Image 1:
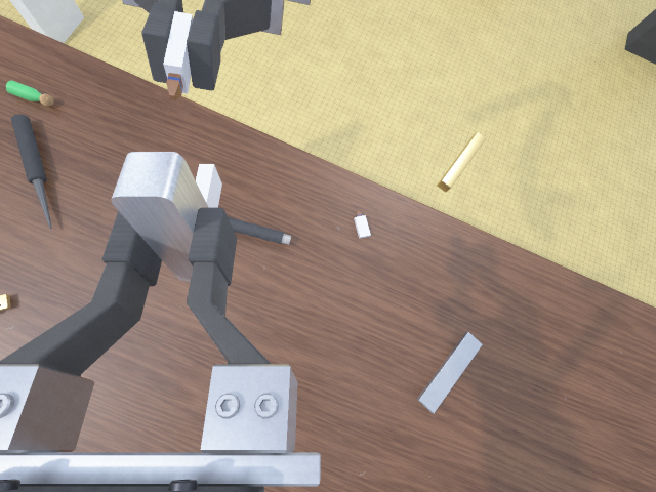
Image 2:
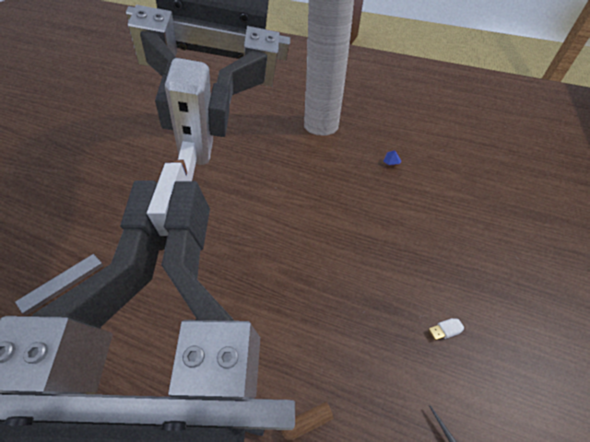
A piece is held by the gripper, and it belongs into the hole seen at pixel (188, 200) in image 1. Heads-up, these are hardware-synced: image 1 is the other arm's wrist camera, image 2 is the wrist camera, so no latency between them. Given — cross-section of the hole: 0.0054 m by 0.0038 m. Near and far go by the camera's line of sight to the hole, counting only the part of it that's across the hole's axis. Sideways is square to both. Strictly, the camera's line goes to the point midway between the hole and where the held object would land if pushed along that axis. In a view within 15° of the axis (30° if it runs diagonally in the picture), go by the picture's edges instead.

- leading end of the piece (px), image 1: (172, 98)
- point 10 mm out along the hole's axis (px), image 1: (193, 175)
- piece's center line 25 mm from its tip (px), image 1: (184, 37)
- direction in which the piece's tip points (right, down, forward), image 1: [-0.02, 0.94, -0.33]
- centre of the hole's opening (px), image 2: (186, 130)
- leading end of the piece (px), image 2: (182, 161)
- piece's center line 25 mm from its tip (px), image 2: (165, 214)
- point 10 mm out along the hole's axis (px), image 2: (182, 147)
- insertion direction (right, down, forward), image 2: [0.02, -0.88, 0.47]
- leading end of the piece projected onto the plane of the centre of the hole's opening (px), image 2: (195, 106)
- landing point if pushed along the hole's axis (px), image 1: (151, 167)

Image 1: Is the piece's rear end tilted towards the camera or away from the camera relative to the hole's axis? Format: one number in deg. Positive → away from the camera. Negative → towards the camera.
-9

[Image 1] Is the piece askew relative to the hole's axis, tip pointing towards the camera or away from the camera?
away

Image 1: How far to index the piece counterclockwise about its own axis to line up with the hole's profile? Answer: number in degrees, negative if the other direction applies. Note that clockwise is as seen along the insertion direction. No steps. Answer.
-12

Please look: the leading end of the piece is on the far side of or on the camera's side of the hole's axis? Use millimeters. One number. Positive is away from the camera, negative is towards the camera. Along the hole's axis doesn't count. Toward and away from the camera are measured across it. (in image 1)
-11

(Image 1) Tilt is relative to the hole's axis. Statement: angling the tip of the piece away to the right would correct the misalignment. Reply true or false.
false

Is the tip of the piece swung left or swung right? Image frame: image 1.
It's swung right.
